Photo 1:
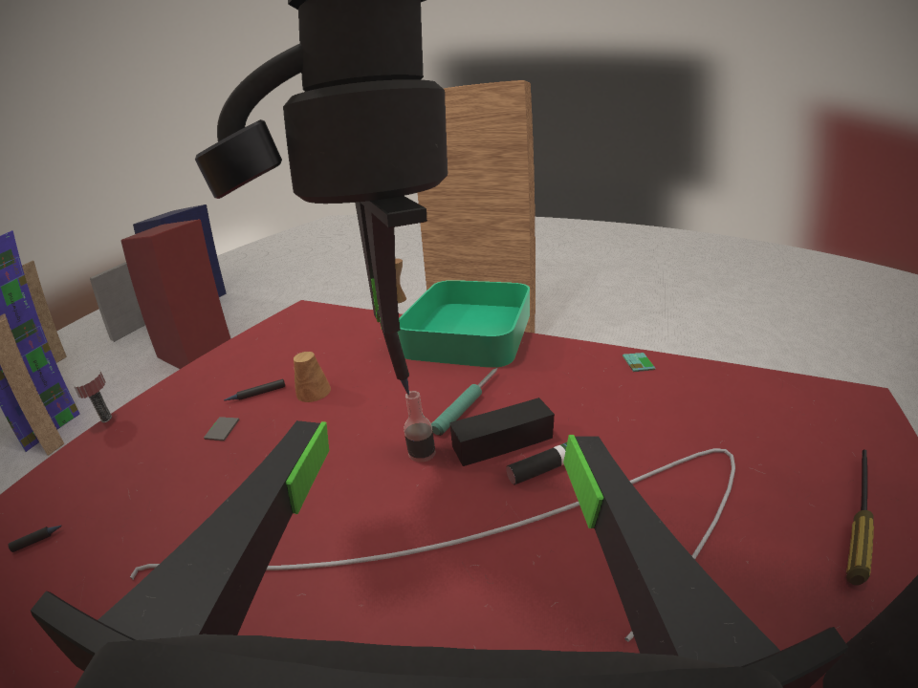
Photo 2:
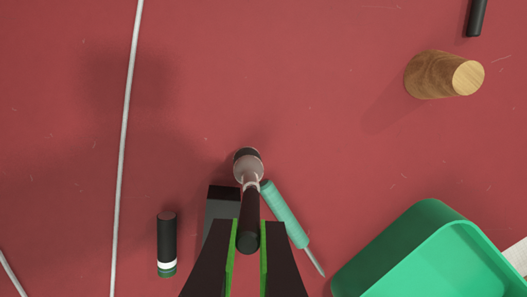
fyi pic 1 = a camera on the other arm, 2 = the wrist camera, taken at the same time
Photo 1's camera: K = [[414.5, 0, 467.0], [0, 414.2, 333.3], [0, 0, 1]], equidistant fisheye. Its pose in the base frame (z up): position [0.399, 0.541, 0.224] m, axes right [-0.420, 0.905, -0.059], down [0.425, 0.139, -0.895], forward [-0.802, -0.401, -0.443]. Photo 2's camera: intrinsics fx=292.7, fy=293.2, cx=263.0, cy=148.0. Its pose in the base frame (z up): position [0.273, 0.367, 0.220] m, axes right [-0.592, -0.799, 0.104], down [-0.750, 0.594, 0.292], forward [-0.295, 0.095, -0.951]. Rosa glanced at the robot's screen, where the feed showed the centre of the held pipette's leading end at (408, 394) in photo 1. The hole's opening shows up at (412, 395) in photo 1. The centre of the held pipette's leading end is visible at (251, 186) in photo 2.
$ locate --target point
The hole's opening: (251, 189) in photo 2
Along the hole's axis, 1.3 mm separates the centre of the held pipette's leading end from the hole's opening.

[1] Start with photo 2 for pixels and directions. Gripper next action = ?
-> Tilt the held pipette's rear end 4 degrees right and 8 degrees away from the camera, pivoting on its leading end. Shift the held pipette 2.6 mm away from the camera. Then slide it straight in.
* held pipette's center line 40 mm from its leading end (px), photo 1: (394, 346)
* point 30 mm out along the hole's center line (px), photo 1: (406, 356)
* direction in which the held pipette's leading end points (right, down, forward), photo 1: [0.14, 0.82, 0.56]
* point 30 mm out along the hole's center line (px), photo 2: (255, 216)
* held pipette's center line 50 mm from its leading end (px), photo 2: (249, 223)
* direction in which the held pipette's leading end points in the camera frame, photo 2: [-0.02, -0.16, 0.99]
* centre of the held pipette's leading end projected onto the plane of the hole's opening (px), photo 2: (251, 185)
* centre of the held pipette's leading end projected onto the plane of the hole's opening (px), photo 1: (408, 396)
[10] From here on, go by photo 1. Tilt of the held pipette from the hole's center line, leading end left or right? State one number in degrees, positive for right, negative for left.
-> +6
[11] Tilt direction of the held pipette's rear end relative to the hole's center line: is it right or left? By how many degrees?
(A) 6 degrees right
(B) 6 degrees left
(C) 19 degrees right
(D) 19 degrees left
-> B
